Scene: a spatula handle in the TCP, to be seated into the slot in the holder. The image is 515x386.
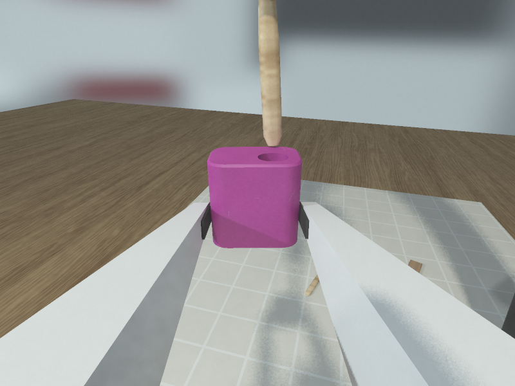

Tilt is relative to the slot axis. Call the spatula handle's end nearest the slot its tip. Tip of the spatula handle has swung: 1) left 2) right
2

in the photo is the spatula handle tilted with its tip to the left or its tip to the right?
right

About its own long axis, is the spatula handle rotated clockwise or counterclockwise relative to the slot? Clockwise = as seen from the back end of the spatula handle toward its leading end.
Counterclockwise

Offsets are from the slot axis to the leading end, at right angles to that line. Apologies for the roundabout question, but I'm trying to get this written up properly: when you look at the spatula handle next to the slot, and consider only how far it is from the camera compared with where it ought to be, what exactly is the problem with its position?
It's too far from the camera

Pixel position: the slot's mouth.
(273, 157)

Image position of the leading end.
(273, 144)

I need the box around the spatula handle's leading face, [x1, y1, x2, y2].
[267, 143, 278, 146]

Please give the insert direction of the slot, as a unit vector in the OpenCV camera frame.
[0.00, 0.91, 0.42]

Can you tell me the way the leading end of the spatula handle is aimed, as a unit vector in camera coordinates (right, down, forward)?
[0.06, 0.92, 0.39]

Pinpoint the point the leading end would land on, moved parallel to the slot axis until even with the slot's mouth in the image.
(273, 146)

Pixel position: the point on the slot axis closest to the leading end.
(273, 154)
